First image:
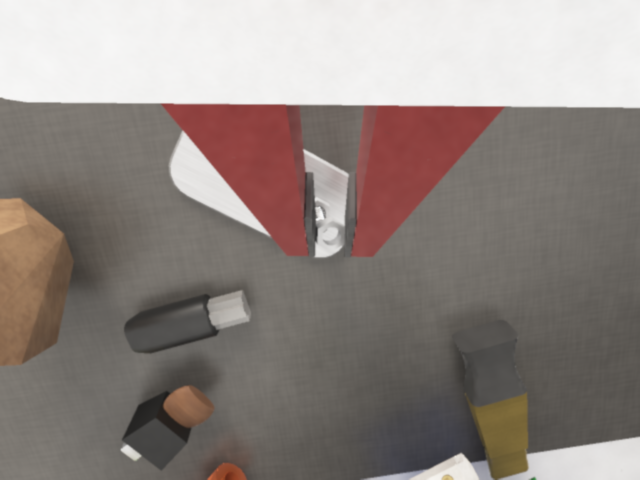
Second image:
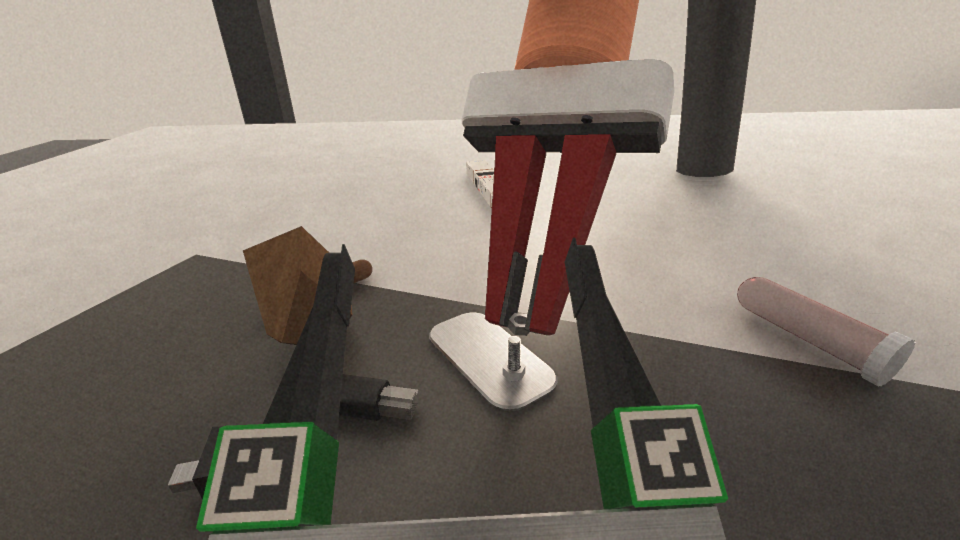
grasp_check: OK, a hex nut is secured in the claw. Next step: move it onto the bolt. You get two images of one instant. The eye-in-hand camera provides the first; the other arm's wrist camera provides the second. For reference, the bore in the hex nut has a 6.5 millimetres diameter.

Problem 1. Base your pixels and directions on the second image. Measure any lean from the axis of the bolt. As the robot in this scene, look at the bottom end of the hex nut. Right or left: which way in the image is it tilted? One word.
left
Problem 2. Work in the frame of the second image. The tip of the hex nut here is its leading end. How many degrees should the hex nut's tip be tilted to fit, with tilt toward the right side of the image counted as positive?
7°
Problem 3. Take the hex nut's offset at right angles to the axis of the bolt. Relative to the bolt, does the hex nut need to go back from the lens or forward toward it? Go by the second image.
Back from the lens, 1 mm.
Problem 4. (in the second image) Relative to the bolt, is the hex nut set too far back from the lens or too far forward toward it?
Too far forward toward the lens, 1 mm.
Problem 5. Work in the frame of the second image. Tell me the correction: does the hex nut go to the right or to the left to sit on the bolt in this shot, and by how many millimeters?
To the left, 2 millimeters
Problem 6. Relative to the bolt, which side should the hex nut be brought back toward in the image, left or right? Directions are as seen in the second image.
Left
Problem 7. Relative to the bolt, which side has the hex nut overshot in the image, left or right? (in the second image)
Right
